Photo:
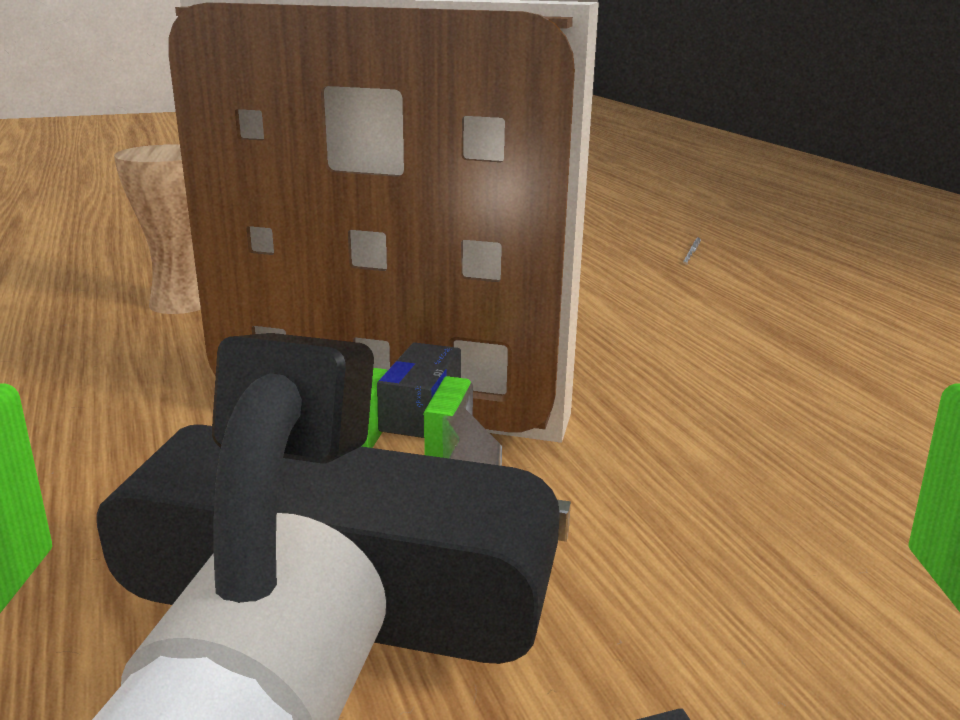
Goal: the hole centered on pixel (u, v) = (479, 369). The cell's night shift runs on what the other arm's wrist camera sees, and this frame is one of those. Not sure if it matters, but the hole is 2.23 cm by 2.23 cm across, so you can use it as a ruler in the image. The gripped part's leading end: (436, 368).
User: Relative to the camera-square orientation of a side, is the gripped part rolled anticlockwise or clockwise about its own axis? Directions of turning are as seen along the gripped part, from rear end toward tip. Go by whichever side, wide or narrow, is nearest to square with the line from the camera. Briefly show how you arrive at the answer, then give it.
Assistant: Across its tip, its midline runs from (413, 365) to (459, 371)
Square to the camera, that would run from (417, 353) to (455, 382)
So it's rolled about 34° anticlockwise
So: anticlockwise

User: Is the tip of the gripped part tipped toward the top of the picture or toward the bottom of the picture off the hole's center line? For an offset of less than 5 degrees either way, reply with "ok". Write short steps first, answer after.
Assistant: Tip at (436, 368)
30 mm back along its center line: (412, 399)
If it were straight, that would be at (413, 401)
The difference has a component of 2.5 px toward the top of the picture
At about 2.4 px/mm, that's 2.5 / 2.4 = 1.0 mm
Its rear end leans asin(1.0 / 30) = 2° that way, so its tip points toward the bottom of the picture
So: ok

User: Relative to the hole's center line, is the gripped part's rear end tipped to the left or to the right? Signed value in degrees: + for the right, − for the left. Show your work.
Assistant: Tip at (436, 368)
30 mm back along its center line: (412, 399)
If it were straight, that would be at (413, 401)
The difference has a component of 1.0 px to the left
At about 2.59 px/mm, that's 1.0 / 2.59 = 0.4 mm
Its rear end leans asin(0.4 / 30) = 1° that way, so its tip points to the right
So: -1
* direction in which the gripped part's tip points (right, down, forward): [0.25, -0.36, 0.90]
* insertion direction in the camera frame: [0.24, -0.39, 0.89]
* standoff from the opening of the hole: 1.6 mm
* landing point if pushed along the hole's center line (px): (437, 366)
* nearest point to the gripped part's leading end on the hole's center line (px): (478, 371)
